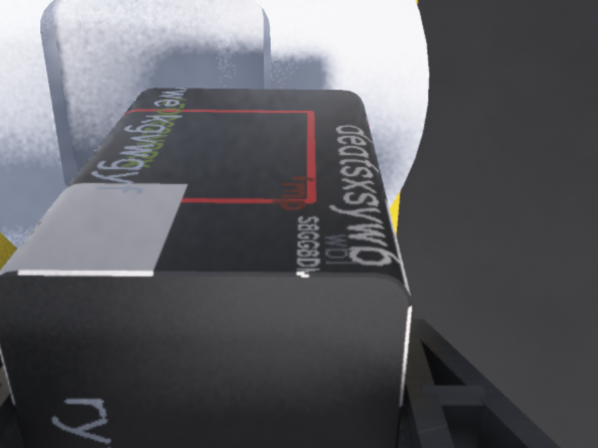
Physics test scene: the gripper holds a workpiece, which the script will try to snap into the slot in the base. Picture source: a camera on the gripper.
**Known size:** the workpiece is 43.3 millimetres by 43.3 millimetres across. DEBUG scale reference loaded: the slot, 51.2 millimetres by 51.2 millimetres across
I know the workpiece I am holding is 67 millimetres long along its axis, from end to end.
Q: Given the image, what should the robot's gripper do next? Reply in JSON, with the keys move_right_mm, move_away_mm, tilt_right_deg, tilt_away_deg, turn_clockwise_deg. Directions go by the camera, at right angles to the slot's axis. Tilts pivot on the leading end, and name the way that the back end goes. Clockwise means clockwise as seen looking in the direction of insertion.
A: {"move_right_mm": -17.5, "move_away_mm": -8.2, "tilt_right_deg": 9, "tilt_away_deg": 0, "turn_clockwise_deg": 1}
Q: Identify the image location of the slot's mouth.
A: (164, 107)
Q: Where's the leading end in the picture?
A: (253, 194)
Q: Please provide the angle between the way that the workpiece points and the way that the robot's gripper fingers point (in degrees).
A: 0
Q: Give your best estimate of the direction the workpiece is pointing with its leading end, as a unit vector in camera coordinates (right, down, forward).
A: [-0.01, -0.47, 0.88]
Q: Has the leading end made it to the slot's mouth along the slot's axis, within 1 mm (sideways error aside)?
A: no
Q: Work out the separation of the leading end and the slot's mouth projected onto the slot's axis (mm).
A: 36.5
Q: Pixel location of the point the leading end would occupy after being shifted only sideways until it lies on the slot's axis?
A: (160, 162)
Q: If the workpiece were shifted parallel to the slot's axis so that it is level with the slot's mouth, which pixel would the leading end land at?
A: (239, 135)
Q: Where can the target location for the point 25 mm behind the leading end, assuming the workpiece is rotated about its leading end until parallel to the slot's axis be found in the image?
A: (266, 253)
